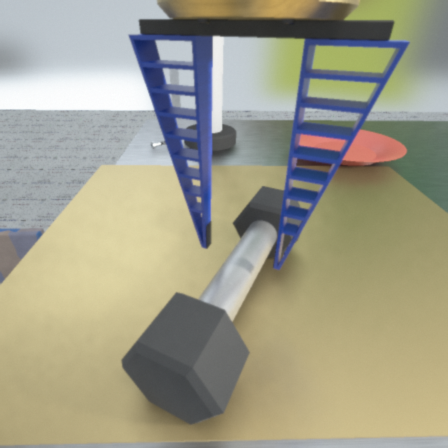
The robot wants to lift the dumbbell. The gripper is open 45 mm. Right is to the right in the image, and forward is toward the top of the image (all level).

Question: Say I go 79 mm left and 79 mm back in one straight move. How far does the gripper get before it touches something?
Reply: About 51 mm
